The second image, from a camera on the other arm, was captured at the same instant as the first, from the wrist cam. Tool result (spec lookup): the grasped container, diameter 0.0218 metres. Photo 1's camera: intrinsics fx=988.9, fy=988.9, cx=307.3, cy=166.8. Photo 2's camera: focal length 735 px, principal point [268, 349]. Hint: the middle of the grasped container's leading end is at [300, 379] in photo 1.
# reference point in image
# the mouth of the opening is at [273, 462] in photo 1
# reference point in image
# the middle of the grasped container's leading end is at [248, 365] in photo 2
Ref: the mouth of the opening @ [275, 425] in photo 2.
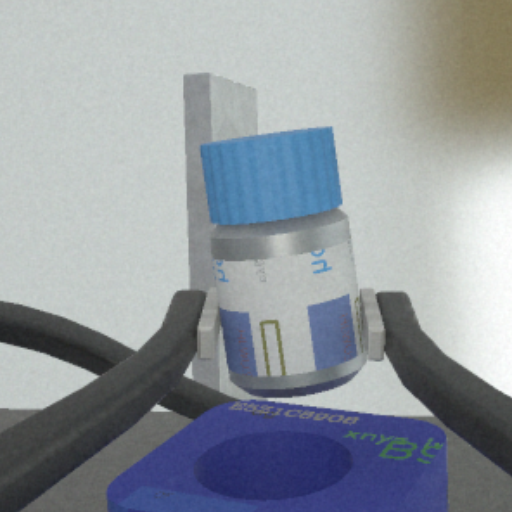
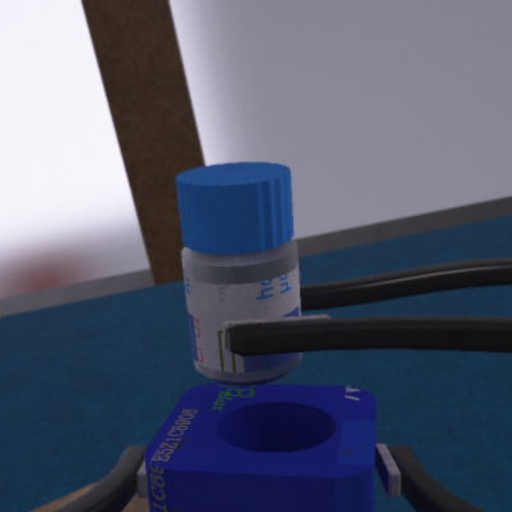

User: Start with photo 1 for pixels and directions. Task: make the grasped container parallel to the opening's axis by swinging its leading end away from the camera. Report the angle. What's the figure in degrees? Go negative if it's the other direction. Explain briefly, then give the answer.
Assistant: Leading end at [300, 379]
30 mm back along its center line: [273, 191]
If it were straight, that would be at [291, 191]
The difference has a component of 2.1 px away from the camera
At about 1.03 px/mm, that's 2.1 / 1.03 = 2.0 mm
Its rear end leans asin(2.0 / 30) = 4° that way, so its leading end points towards the camera
So: 4
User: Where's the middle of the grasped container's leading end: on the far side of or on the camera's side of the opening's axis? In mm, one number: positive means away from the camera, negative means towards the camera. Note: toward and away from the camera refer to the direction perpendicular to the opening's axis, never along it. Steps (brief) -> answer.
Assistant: Photo 1: leading end at [300, 379], opening at [273, 462]
Photo 2: leading end at [248, 365], opening at [275, 425]
Let g be the gap along the axis, d the offset away from photo 1's camera, and s the offset to the right in photo 1
s ≈ 4.8 mm
In photo 1 it looks 12.3 mm out along the axis: 0.91 g + 0.41 d - 0.01 s = 12.3
In photo 2 it looks -5.2 mm across the axis (right is positive): -0.95 d - 0.31 s = -5.2
Solving: g = 11.8 mm, d = 3.9 mm
So: 3.9
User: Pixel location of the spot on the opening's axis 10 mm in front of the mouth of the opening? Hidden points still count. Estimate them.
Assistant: [270, 401]
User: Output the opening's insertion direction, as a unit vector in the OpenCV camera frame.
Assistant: [0.05, 0.99, 0.14]
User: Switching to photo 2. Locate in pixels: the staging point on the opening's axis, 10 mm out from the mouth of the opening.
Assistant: [274, 379]
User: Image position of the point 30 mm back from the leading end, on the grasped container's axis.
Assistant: [237, 220]
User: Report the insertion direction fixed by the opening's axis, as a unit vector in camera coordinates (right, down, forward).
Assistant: [0.02, 0.95, 0.32]
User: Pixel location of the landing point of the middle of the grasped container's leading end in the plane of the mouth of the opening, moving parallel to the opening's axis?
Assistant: [250, 419]
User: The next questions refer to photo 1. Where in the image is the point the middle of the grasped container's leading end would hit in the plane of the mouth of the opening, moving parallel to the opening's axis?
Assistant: [303, 450]
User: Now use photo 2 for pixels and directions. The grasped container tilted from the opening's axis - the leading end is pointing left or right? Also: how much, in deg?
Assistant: right, 2 degrees
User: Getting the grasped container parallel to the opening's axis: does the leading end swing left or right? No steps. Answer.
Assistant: left
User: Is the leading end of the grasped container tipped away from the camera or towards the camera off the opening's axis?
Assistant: away
